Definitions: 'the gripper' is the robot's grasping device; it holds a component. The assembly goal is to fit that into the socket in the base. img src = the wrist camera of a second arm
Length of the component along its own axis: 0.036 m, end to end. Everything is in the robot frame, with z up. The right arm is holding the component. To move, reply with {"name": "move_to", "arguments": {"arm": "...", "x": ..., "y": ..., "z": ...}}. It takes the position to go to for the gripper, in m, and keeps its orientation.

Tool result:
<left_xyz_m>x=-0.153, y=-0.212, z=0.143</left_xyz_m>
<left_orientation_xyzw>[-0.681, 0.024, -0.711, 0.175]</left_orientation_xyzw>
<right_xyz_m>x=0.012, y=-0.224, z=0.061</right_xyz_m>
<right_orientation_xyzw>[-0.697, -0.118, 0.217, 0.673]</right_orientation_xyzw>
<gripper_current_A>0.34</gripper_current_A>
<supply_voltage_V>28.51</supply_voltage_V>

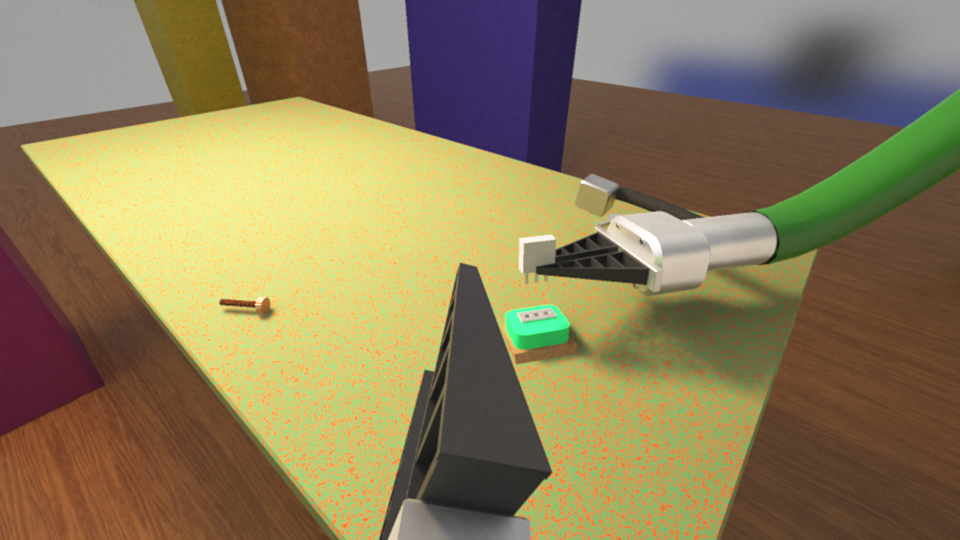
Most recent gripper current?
0.34 A
